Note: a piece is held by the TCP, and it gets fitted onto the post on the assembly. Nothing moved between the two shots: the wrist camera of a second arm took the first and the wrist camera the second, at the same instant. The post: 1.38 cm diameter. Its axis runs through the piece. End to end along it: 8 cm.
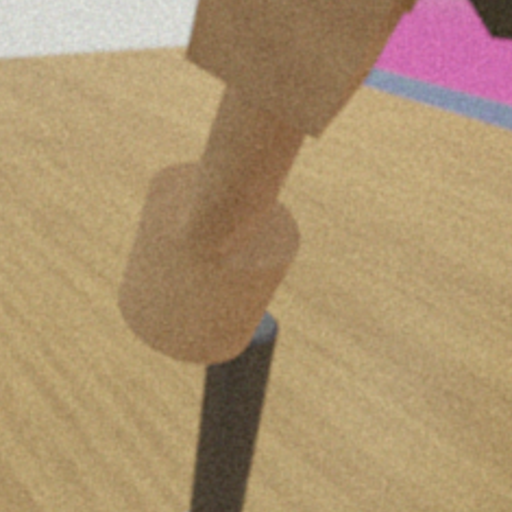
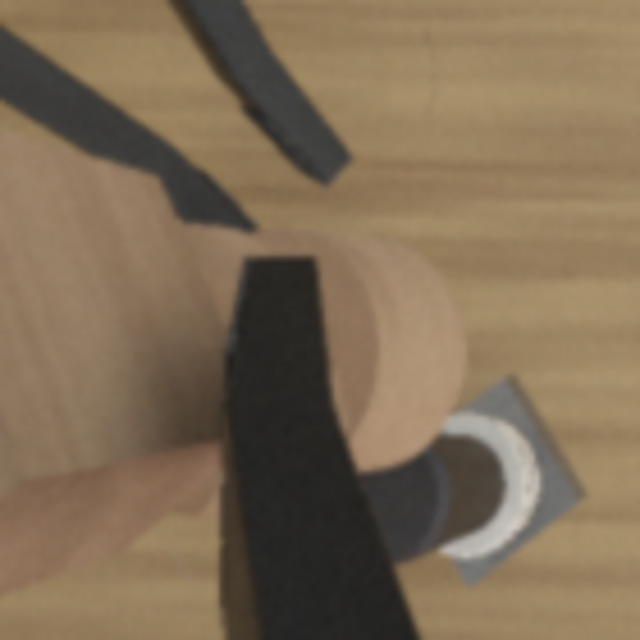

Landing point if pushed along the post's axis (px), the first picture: (185, 342)
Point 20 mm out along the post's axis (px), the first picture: (260, 227)
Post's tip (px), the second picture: (389, 496)
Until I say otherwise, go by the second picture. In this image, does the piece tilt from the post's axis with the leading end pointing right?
Yes
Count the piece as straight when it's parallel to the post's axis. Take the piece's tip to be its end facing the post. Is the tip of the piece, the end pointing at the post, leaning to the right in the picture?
Yes
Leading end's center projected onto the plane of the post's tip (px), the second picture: (381, 353)
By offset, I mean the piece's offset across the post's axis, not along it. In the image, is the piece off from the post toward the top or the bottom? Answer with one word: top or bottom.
top
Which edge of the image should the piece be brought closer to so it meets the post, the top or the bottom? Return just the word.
bottom
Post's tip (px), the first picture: (245, 319)
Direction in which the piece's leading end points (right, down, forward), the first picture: [-0.42, 0.61, 0.68]
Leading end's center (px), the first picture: (188, 310)
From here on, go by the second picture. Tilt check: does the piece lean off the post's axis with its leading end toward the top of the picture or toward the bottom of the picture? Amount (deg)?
Up, 4°
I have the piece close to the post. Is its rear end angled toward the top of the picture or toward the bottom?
Bottom
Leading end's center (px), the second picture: (371, 349)
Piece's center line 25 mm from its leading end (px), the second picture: (260, 352)
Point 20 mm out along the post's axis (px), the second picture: (355, 501)
